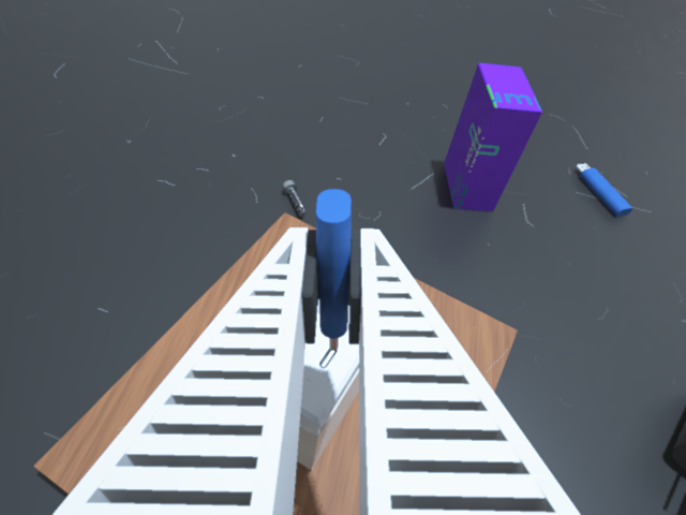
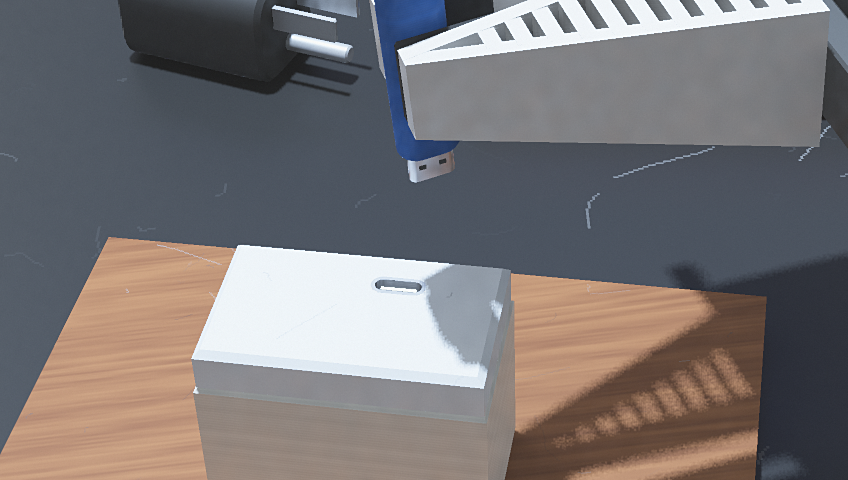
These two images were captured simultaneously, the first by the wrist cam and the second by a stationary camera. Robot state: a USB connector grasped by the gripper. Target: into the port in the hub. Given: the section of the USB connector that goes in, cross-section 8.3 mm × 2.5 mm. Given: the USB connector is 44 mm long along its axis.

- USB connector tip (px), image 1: x=334, y=338
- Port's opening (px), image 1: x=328, y=356
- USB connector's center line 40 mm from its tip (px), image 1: x=333, y=222
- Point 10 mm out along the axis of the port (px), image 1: x=331, y=340
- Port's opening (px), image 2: x=398, y=286
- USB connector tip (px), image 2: x=432, y=173
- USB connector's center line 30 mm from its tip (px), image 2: x=414, y=42
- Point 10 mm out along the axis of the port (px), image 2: x=395, y=243
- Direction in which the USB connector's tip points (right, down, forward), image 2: [0.10, 0.68, 0.72]
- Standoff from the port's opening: 24 mm
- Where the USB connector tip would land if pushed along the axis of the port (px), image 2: x=437, y=277
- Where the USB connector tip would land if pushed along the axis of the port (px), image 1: x=326, y=378
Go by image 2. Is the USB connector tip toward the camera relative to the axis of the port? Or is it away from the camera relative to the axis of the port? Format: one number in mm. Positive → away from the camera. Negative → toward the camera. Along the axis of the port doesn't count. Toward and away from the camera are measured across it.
2
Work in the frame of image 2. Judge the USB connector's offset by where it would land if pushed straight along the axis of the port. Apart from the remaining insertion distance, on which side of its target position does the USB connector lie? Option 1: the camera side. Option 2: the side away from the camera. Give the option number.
2
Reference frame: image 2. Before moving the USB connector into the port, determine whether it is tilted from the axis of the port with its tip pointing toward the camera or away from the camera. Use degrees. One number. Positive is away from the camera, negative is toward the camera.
7
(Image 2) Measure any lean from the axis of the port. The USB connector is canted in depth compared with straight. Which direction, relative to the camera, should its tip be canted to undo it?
Toward the camera
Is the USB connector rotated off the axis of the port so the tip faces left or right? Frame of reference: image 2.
Right
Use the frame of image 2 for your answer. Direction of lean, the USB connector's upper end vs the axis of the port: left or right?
Left
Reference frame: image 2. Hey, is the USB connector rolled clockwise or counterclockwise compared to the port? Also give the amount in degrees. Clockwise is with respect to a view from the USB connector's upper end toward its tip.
Counterclockwise, 29 deg
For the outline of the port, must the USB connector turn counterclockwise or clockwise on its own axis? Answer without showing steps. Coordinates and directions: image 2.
Clockwise
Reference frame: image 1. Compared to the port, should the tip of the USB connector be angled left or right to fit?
Left.
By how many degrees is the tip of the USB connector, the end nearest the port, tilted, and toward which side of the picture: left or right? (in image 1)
6° to the right
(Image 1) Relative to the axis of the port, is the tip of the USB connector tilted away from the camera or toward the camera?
Toward
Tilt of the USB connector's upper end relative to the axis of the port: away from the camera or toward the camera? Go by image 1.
Away
